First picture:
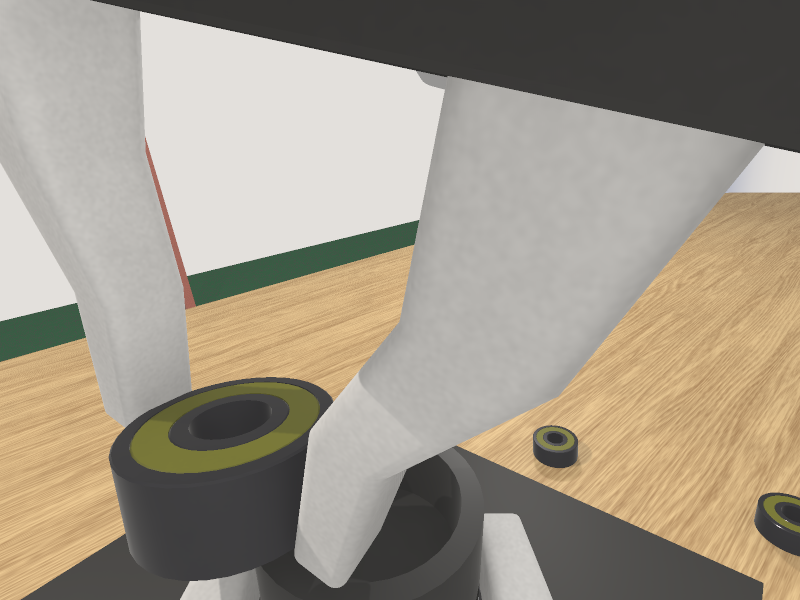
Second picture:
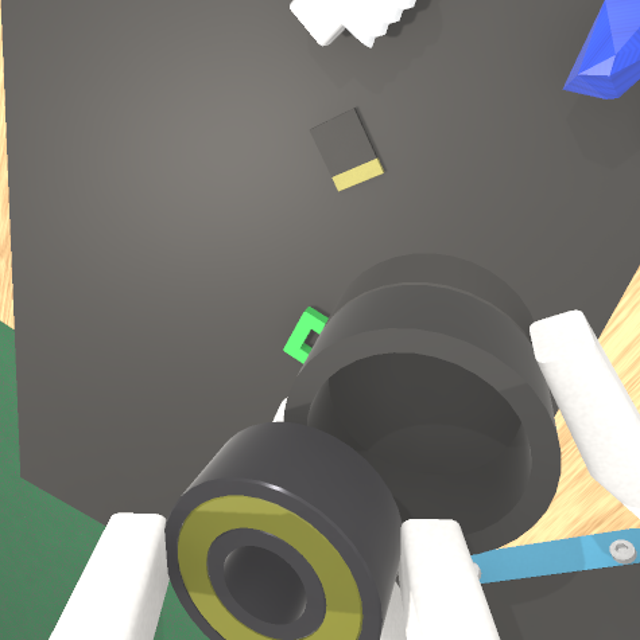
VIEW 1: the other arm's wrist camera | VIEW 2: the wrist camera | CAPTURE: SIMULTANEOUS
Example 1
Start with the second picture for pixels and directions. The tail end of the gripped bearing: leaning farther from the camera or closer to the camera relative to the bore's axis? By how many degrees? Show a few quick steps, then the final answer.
Leading end at (301, 514)
10 mm back along its center line: (275, 563)
If it were straight, that would be at (280, 569)
The difference has a component of 3.3 px closer to the camera
At about 4.92 px/mm, that's 3.3 / 4.92 = 0.7 mm
Its tail end leans asin(0.7 / 10) = 4° that way, so its leading end points farther from the camera
So: 4° closer
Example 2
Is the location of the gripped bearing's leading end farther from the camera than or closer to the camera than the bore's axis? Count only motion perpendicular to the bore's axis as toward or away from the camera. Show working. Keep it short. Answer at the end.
The second picture: leading end at (301, 514), bore at (412, 450)
The first picture: leading end at (242, 494), bore at (368, 493)
Let g be the gap along the axis, d the offset away from the second picture's camera, and s the offset to the right in the second picture
s ≈ -13.5 mm
In the second picture it looks 13.6 mm out along the axis: 0.64 g + 0.76 d + 0.09 s = 13.6
In the first picture it looks 1.6 mm out along the axis: 0.72 g - 0.49 d - 0.49 s = 1.6
Solving: g = 4.0 mm, d = 16.1 mm
So: Farther
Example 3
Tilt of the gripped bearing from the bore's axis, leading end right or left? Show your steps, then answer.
Leading end at (301, 514)
10 mm back along its center line: (275, 563)
If it were straight, that would be at (280, 569)
The difference has a component of 6.2 px left
At about 7.1 px/mm, that's 6.2 / 7.1 = 0.9 mm
Its tail end leans asin(0.9 / 10) = 5° that way, so its leading end points right
So: Right
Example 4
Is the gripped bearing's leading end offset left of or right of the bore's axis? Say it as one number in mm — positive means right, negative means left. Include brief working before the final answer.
Leading end at (301, 514), bore at (412, 450)
Gap along the axis ≈ 4.0 mm
Pushed straight in, it lands at (308, 496)
Its miss has a component of 87.9 px left
Scale that way ≈ 6.52 px/mm
Offset = 87.9 / 6.52 = 13.5 mm
So: -13.5
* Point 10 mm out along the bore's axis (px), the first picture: (366, 446)
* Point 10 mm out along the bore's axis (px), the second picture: (404, 500)
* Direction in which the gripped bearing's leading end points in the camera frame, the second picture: [0.35, -0.24, 0.91]
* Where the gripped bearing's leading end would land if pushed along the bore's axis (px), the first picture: (246, 512)
